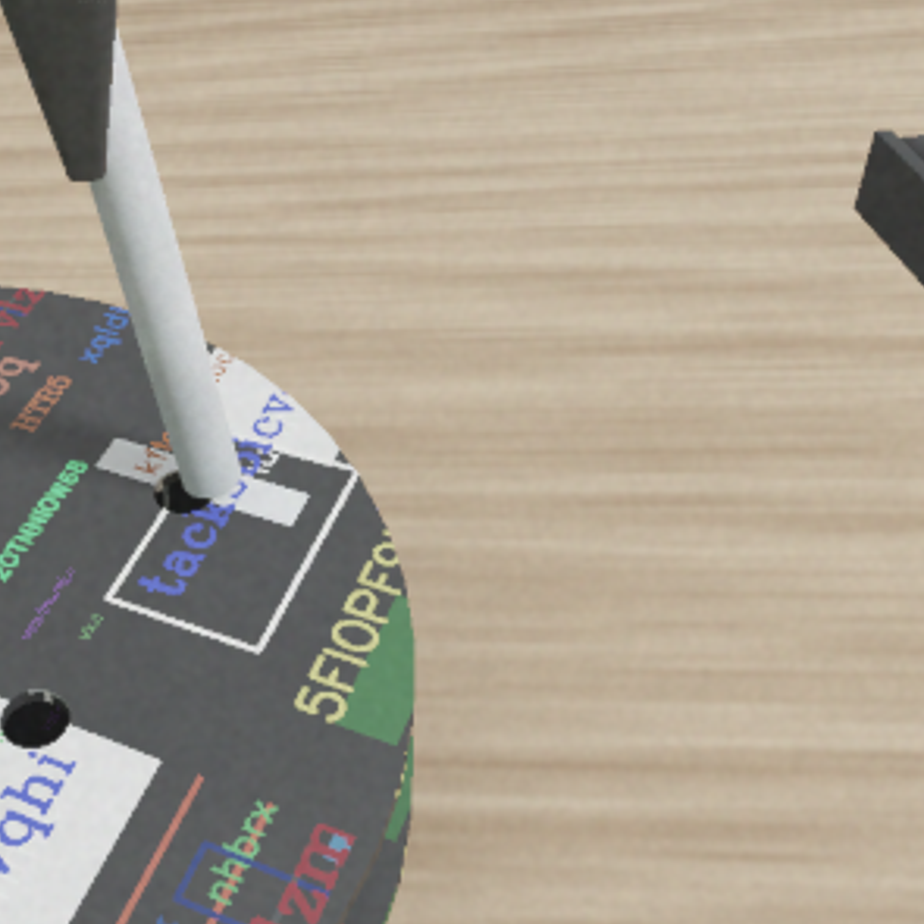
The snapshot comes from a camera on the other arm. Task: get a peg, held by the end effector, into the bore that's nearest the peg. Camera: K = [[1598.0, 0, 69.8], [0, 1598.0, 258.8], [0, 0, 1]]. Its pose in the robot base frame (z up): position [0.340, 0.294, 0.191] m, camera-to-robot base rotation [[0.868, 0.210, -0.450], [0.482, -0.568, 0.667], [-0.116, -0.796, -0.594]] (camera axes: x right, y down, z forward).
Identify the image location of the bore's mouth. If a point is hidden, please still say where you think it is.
(184, 490)
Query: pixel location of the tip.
(211, 476)
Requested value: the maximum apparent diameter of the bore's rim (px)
62
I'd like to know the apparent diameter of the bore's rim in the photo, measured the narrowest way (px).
44
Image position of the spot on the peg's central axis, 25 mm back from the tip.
(174, 349)
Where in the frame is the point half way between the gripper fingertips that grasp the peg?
(89, 141)
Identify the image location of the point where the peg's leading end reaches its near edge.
(214, 497)
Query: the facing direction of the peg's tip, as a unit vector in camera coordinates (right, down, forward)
[0.26, 0.77, 0.58]
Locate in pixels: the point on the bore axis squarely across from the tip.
(183, 482)
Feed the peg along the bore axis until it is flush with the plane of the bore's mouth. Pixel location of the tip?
(212, 484)
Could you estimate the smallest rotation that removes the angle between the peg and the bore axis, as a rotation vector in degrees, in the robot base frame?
[-4, 7, 0]
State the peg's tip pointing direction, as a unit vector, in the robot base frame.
[0.13, 0.07, -0.99]
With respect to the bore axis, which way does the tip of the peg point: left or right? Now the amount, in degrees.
8.3° right
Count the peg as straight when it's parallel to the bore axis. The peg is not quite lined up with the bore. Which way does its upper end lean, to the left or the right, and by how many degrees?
To the left, 8.3°
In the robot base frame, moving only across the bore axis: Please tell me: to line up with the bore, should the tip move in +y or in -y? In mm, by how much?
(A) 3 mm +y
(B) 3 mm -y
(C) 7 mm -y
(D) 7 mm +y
B
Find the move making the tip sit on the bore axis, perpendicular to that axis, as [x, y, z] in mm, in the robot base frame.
[-3.3, -2.8, 0.0]
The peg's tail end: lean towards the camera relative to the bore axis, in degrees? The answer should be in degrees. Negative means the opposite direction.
0.1
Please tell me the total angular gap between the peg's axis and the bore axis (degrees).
8.3
